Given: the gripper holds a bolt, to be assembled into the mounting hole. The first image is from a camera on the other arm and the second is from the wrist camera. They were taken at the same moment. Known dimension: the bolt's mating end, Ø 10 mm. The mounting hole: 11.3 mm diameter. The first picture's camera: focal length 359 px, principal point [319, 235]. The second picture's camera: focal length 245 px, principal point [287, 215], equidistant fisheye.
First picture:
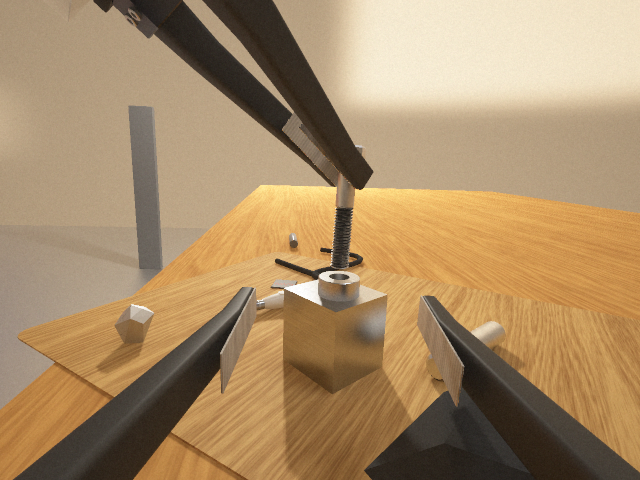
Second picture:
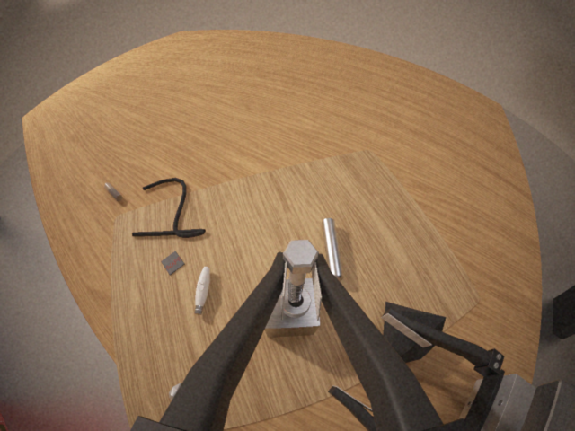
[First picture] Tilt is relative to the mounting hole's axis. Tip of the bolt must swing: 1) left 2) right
2
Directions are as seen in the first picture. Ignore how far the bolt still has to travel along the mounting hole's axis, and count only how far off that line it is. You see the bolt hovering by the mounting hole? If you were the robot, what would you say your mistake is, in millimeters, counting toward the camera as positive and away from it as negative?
-1.8 mm
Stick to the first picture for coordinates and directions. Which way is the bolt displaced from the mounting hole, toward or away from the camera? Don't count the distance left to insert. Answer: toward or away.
away
